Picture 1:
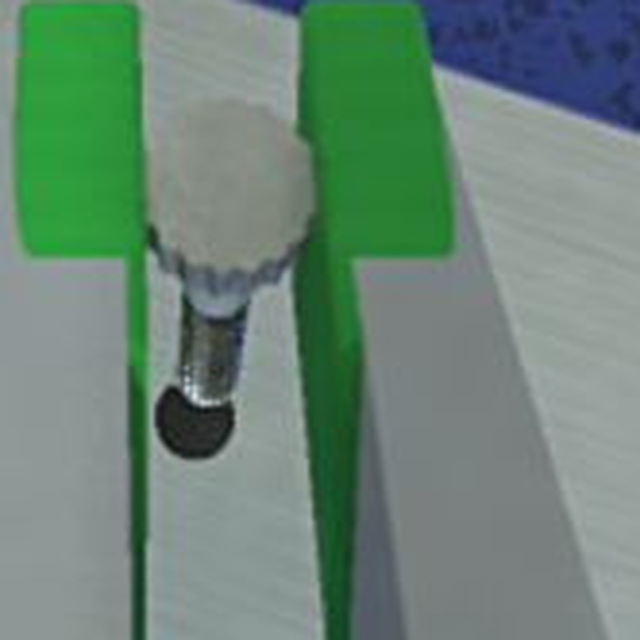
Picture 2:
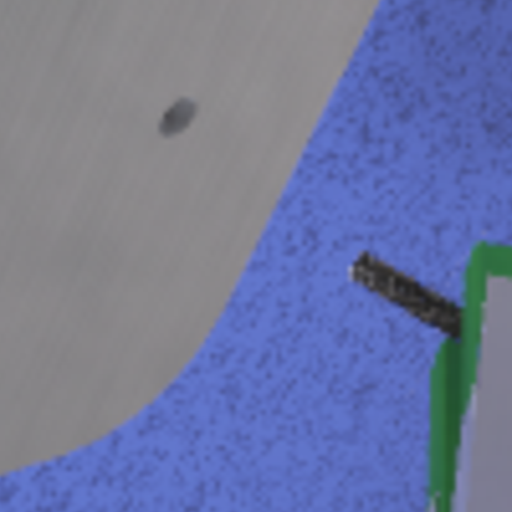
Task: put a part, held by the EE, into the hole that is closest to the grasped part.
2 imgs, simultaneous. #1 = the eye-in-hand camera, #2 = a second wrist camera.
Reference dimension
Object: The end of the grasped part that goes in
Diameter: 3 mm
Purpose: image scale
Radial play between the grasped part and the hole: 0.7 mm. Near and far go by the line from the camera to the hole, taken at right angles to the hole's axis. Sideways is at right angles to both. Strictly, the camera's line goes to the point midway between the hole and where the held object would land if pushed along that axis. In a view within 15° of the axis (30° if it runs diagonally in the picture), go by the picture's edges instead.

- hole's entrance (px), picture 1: (194, 417)
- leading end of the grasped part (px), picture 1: (207, 374)
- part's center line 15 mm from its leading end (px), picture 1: (219, 264)
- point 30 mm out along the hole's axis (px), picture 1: (214, 385)
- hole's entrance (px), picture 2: (178, 117)
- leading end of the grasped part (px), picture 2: (357, 264)
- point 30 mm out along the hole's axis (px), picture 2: (409, 319)
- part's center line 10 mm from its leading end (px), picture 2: (456, 322)
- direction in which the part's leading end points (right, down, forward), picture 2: [-0.86, -0.47, 0.22]
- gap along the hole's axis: 22.8 mm
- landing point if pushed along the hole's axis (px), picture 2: (186, 113)
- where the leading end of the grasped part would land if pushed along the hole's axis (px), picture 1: (193, 400)

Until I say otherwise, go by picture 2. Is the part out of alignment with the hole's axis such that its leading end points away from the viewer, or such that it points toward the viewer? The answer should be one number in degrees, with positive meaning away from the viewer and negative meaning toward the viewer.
-9

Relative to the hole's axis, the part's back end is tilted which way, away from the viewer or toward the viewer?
away

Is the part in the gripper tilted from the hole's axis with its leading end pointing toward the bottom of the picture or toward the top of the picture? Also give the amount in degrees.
10° down

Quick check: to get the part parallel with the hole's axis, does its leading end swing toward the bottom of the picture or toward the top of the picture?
up

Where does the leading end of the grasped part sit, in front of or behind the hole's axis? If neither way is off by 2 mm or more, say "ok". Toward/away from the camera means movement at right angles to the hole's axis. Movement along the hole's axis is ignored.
ok

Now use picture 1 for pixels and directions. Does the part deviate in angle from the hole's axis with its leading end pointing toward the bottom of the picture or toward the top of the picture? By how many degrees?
14° down

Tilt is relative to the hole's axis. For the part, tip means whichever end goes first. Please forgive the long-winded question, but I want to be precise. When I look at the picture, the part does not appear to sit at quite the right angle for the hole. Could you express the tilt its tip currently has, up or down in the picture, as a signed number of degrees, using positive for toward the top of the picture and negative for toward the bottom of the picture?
-14°
